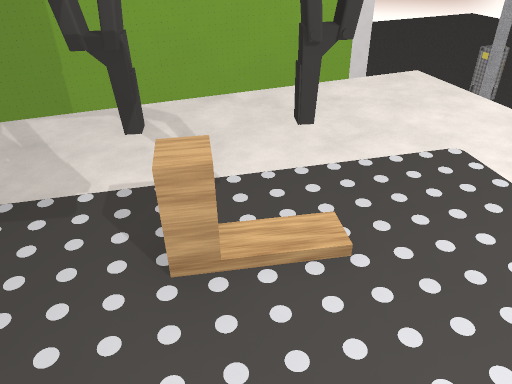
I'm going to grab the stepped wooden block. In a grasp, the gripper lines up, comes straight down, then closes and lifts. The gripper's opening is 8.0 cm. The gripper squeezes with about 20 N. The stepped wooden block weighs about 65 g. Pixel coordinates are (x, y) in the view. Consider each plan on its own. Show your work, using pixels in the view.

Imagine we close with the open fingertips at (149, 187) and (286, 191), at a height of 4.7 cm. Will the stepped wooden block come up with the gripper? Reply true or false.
Way in: clear.
The fingers overlap it by 2.6 cm from their tips.
Width at the pads: 3.2 cm
Once gripped, the pads press on it about 10° from head-on.
Weight: about 65 g
Center of mass: (214, 215), 1.4 cm horizontally from the middle of where it's gripped
The pads can hold that.
Answer: true

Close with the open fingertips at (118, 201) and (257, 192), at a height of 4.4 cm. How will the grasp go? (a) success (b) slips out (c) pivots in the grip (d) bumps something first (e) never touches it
Way in: clear.
The fingers overlap it by 3.0 cm from their tips.
Width at the pads: 3.0 cm
Once gripped, the pads press on it head-on.
Weight: about 65 g
Center of mass: (214, 215), 1.3 cm horizontally from the middle of where it's gripped
The pads can hold that.
Answer: a

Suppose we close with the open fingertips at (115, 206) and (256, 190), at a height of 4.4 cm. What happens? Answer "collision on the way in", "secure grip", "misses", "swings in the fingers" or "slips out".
Way in: clear.
The fingers overlap it by 2.9 cm from their tips.
Width at the pads: 3.0 cm
Once gripped, the pads press on it head-on.
Weight: about 65 g
Center of mass: (214, 215), 1.3 cm horizontally from the middle of where it's gripped
The pads can hold that.
Answer: secure grip

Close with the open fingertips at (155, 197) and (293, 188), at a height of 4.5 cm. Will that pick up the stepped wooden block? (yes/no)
Way in: clear.
The fingers overlap it by 2.9 cm from their tips.
Width at the pads: 3.0 cm
Once gripped, the pads press on it head-on.
Weight: about 65 g
Center of mass: (214, 215), 1.3 cm horizontally from the middle of where it's gripped
The pads can hold that.
Answer: yes

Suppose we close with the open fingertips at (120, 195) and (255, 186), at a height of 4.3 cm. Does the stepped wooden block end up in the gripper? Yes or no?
Way in: clear.
The fingers overlap it by 3.1 cm from their tips.
Width at the pads: 3.0 cm
Once gripped, the pads press on it head-on.
Weight: about 65 g
Center of mass: (214, 215), 1.6 cm horizontally from the middle of where it's gripped
The pads can hold that.
Answer: Yes

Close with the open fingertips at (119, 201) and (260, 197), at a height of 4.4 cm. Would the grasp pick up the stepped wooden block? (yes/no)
Way in: clear.
The fingers overlap it by 2.9 cm from their tips.
Width at the pads: 3.1 cm
Once gripped, the pads press on it about 5° from head-on.
Weight: about 65 g
Center of mass: (214, 215), 1.4 cm horizontally from the middle of where it's gripped
The pads can hold that.
Answer: yes
